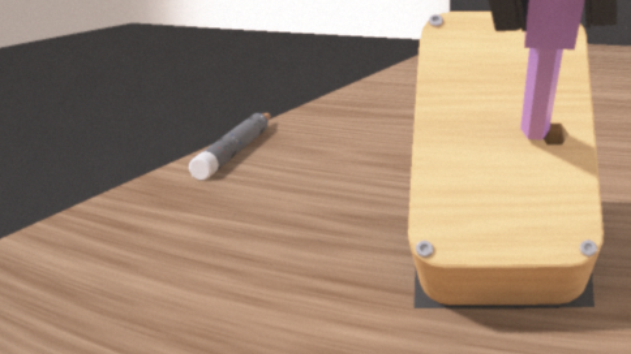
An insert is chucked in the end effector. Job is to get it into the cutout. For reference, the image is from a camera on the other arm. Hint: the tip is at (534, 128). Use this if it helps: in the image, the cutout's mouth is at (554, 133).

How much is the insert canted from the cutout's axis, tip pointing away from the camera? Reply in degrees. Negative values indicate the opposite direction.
-0.5

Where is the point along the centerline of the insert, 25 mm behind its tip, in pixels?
(540, 88)

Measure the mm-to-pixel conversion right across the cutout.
2.9

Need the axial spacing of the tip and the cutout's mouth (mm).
2.0

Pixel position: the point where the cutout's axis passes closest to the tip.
(554, 131)

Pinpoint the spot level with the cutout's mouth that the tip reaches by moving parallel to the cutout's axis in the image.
(534, 131)
